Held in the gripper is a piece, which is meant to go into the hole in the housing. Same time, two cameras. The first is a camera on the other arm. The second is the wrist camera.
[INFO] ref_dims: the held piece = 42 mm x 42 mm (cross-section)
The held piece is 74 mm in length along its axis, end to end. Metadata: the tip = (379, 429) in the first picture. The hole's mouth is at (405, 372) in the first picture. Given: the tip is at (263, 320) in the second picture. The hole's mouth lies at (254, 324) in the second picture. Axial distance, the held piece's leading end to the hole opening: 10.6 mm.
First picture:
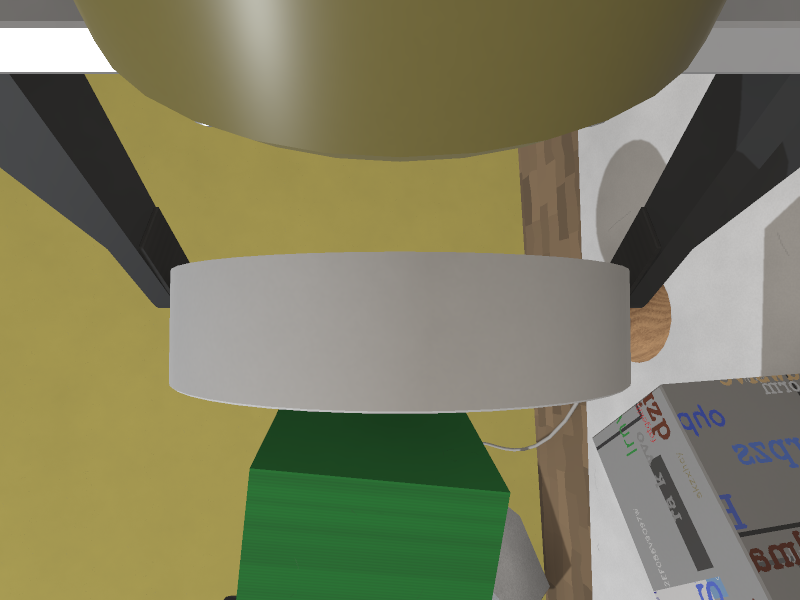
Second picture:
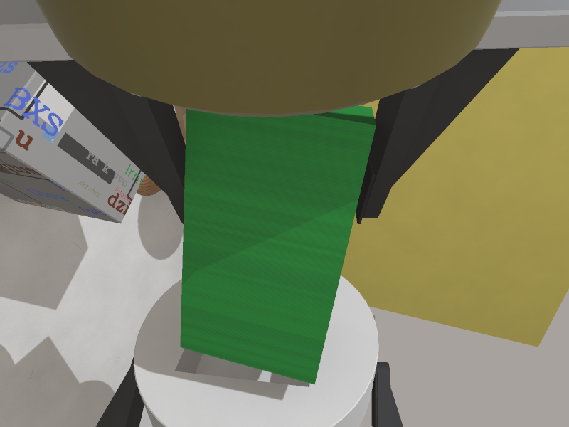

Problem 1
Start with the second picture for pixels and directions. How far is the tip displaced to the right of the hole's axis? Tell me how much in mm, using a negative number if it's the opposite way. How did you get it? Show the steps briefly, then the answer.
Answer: Tip at (263, 320), hole at (254, 324)
Gap along the axis ≈ 10.6 mm
Pushed straight in, it lands at (265, 340)
Its miss has a component of 9.2 px to the right
Scale that way ≈ 2.67 px/mm
Offset = 9.2 / 2.67 = 3.4 mm
Final answer: 3.4
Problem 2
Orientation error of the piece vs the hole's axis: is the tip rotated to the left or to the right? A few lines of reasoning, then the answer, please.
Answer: Tip at (263, 320)
50 mm back along its center line: (283, 187)
If it were straight, that would be at (255, 195)
The difference has a component of 29.4 px to the right
At about 3.47 px/mm, that's 29.4 / 3.47 = 8.5 mm
Its tail end leans asin(8.5 / 50) = 10° that way, so its tip points to the left
Final answer: Left
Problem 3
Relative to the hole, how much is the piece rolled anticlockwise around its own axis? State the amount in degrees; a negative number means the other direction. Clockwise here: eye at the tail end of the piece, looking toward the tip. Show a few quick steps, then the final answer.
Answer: Across its tip, its midline runs from (207, 306) to (322, 335)
Matched to the hole, that would run from (206, 308) to (322, 332)
So it's rolled about 5° clockwise
Final answer: -5
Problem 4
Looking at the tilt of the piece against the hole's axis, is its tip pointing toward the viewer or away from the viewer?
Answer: Toward
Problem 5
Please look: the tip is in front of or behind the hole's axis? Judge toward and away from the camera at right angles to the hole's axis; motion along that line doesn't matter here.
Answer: In front
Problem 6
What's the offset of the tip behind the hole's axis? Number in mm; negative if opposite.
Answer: -7.9
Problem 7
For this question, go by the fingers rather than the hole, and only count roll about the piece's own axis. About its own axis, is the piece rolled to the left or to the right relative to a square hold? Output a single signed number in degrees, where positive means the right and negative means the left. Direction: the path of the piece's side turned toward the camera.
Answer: -13
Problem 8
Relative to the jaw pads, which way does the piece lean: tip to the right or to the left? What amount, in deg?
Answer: 9 degrees left
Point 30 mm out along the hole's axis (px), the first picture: (405, 513)
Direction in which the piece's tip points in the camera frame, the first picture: [0.13, -0.98, -0.12]
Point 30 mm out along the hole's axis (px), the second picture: (249, 264)
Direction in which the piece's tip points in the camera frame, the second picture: [-0.14, 0.91, 0.39]
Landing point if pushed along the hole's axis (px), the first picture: (379, 376)
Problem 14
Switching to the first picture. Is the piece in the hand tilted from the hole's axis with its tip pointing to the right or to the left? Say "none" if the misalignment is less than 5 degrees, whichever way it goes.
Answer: Right
